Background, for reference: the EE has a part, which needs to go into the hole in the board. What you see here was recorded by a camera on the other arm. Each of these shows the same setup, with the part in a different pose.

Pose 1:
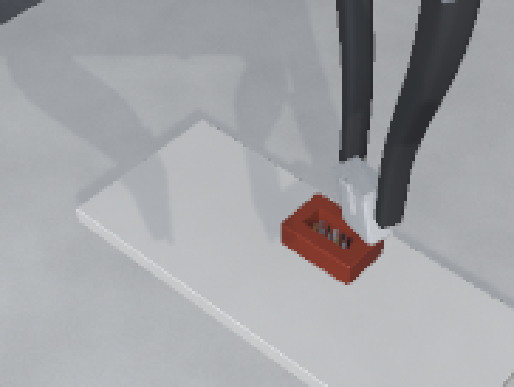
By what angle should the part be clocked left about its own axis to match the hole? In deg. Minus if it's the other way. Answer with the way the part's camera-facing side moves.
-22
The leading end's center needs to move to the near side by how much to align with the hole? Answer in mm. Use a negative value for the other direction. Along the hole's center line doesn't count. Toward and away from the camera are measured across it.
-2
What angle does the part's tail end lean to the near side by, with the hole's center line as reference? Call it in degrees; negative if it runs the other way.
-9
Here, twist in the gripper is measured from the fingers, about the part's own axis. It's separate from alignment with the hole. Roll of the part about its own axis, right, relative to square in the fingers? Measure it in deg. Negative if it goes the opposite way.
7
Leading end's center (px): (367, 227)

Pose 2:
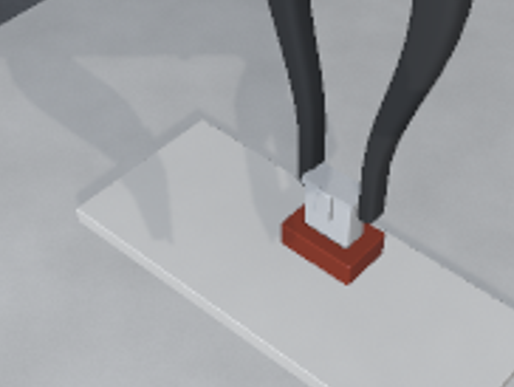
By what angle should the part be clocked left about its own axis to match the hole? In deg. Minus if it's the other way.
0
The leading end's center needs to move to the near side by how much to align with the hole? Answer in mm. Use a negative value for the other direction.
0
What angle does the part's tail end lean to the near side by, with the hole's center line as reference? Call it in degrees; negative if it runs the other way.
0
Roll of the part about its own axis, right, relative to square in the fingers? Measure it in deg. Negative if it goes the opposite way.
0
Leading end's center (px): (333, 227)

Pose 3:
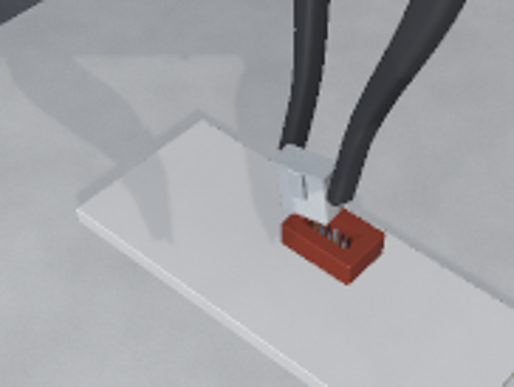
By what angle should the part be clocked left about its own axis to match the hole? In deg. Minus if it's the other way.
5
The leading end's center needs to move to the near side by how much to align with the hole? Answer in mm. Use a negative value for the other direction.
5
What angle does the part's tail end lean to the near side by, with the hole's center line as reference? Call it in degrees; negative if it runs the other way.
-3
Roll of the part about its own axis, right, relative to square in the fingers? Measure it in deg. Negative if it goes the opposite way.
19
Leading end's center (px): (311, 209)

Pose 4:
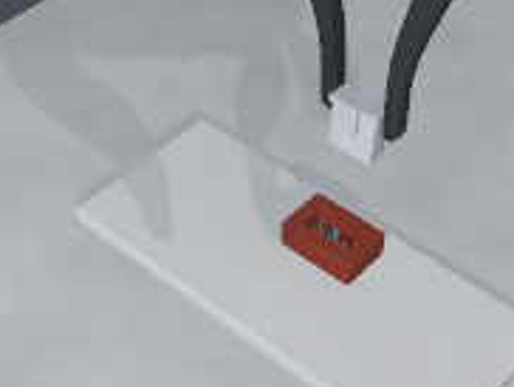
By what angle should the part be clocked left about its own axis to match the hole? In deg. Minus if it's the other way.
1
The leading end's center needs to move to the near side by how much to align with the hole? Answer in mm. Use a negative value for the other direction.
33
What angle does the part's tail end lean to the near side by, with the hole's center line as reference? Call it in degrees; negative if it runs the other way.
-4
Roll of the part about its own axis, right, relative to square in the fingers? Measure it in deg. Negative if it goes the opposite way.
0
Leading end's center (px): (355, 149)

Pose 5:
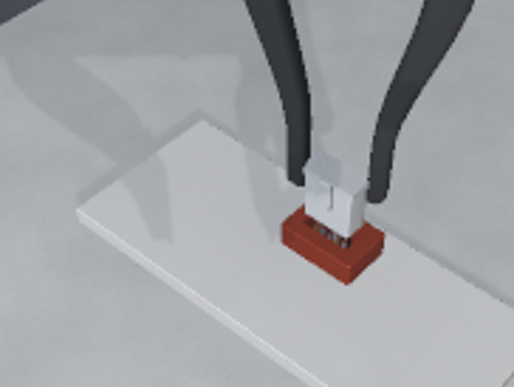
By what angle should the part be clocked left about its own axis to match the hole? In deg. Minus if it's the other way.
0
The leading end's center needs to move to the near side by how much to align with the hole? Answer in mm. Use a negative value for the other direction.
0
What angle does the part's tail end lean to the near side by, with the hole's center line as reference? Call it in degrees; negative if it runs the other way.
0
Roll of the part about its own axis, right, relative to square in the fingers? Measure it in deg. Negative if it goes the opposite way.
-23
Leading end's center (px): (333, 218)
